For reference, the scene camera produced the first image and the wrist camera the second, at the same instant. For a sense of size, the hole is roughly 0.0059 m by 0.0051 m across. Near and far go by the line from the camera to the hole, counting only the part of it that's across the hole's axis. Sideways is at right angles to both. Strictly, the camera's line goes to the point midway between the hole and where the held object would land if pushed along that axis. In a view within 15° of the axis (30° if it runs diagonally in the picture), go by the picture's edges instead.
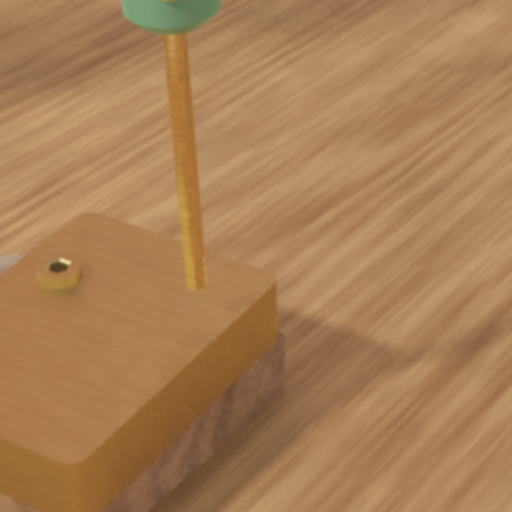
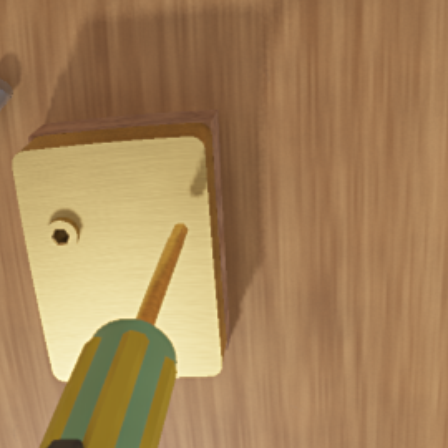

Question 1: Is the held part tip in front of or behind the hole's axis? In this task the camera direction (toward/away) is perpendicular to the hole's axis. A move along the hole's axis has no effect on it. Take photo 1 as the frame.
In front
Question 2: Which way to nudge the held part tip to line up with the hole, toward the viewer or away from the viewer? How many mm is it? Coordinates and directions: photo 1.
25 mm away
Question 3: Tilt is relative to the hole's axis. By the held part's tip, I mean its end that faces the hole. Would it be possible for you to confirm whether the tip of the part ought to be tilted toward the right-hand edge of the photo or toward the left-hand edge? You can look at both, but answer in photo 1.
It ought to be tilted toward the left-hand edge.
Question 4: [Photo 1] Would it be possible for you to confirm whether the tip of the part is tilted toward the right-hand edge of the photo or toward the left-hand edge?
It is tilted toward the right-hand edge.
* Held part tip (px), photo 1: [196, 286]
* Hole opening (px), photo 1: [58, 265]
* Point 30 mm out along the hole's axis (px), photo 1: [47, 168]
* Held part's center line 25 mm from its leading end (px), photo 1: [189, 203]
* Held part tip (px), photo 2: [180, 229]
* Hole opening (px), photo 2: [60, 237]
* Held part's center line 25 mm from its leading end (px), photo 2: [167, 263]
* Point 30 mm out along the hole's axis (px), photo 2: [34, 274]
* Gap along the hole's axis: 7 mm
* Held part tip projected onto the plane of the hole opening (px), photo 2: [183, 221]
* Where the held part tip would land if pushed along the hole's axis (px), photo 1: [198, 308]
